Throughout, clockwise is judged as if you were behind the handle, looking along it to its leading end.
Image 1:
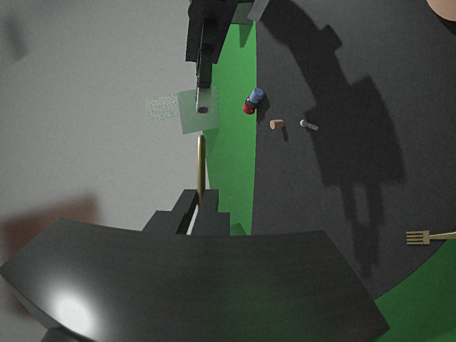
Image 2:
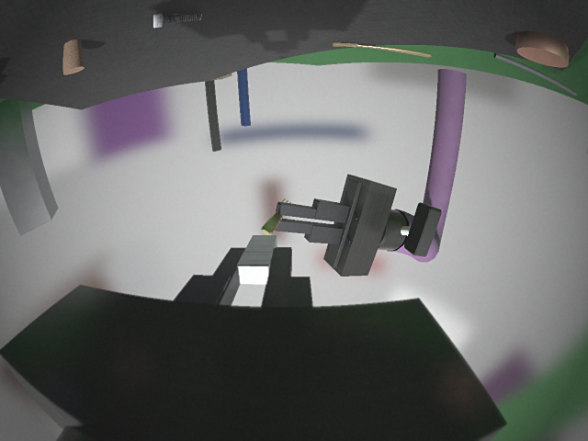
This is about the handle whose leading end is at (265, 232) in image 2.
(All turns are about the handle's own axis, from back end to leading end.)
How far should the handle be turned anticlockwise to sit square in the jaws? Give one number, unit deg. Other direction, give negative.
-19
